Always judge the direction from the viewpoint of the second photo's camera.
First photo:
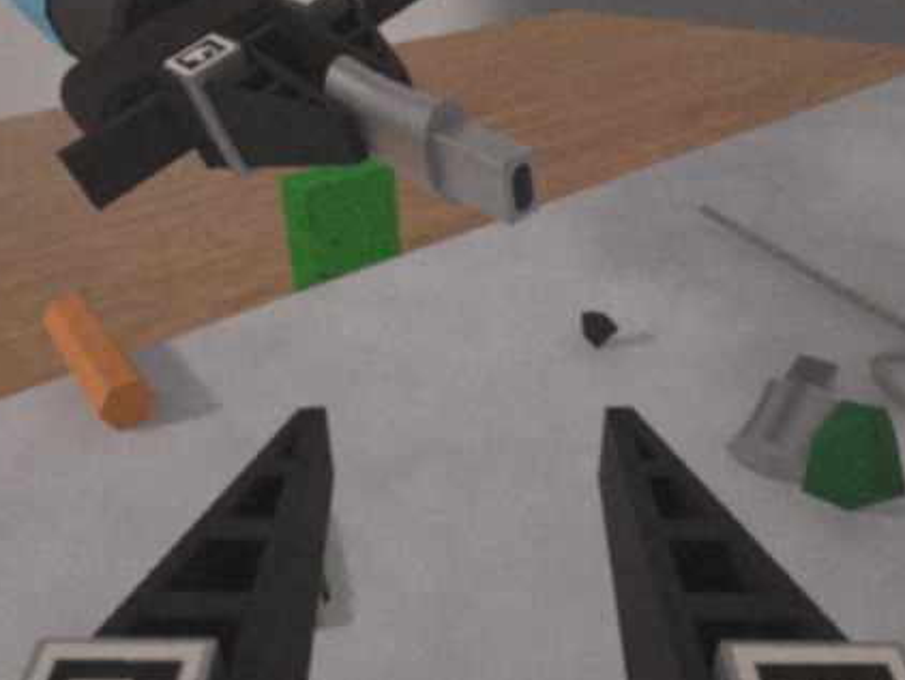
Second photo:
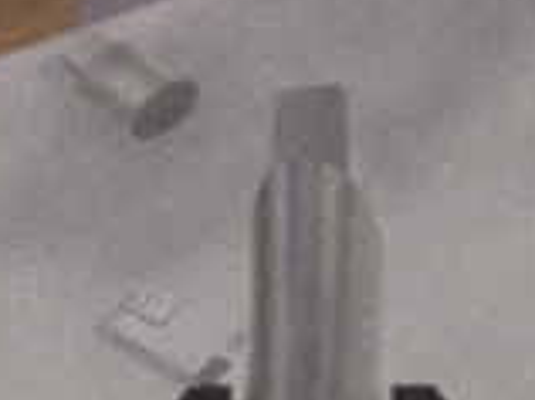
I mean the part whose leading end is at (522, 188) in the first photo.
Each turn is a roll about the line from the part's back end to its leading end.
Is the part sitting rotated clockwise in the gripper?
No
